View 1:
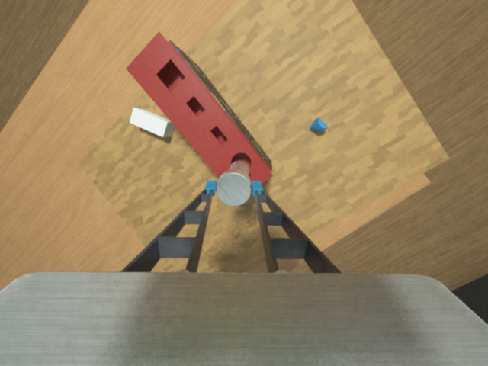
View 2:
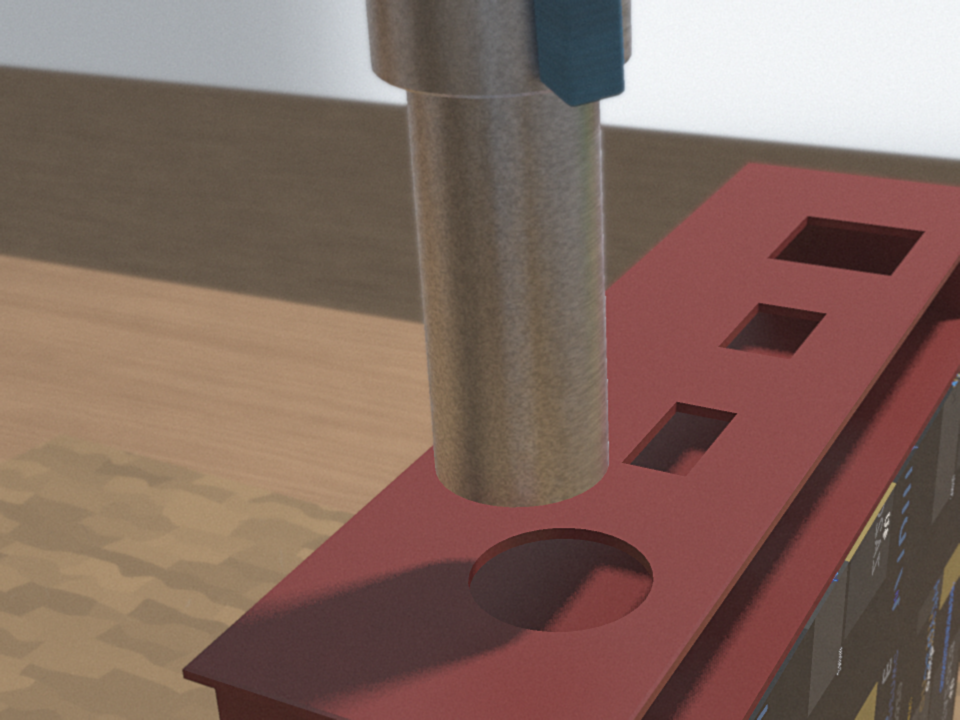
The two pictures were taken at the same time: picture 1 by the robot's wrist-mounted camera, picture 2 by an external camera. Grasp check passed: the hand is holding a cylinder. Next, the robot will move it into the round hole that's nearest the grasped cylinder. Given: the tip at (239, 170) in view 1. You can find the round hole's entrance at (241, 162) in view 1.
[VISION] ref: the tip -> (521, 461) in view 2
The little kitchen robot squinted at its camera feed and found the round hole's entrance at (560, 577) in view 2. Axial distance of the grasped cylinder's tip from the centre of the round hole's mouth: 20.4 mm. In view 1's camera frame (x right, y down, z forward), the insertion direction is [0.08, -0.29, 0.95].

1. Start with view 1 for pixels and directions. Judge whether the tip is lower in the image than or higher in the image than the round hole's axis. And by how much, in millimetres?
lower, 5 mm
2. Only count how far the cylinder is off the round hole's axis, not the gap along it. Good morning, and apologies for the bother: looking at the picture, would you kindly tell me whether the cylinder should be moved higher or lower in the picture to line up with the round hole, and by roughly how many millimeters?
Higher, by 5 mm
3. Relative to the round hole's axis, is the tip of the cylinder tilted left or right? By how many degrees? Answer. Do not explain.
0.0°
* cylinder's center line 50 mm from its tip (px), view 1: (235, 182)
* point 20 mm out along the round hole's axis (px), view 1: (239, 166)
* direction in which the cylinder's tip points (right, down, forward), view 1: [0.08, -0.29, 0.95]
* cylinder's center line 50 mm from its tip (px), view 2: (504, 114)
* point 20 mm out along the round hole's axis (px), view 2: (555, 457)
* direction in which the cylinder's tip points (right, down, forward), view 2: [0.06, 0.90, 0.44]
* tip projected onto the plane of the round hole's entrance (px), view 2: (528, 584)
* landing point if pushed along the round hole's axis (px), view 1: (240, 166)
